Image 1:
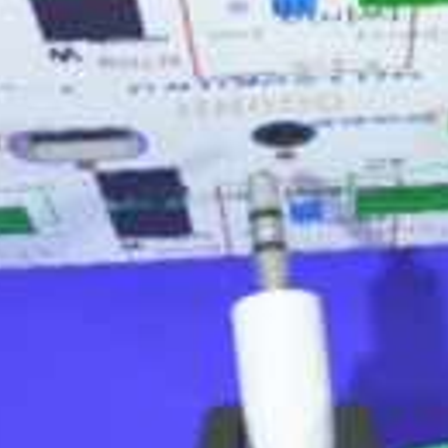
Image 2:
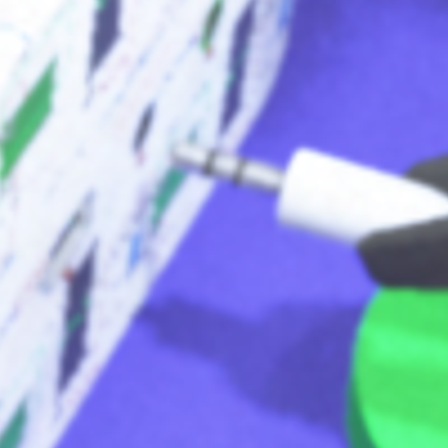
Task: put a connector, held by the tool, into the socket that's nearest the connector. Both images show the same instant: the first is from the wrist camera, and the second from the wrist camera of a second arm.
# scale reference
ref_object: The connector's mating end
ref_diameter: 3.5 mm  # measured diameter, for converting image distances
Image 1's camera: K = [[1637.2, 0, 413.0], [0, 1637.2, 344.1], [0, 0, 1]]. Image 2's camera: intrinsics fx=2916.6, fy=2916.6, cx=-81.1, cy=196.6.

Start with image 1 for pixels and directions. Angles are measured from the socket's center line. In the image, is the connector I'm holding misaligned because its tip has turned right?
No

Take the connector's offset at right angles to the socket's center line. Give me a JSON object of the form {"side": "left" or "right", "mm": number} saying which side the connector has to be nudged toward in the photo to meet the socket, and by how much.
{"side": "right", "mm": 3}
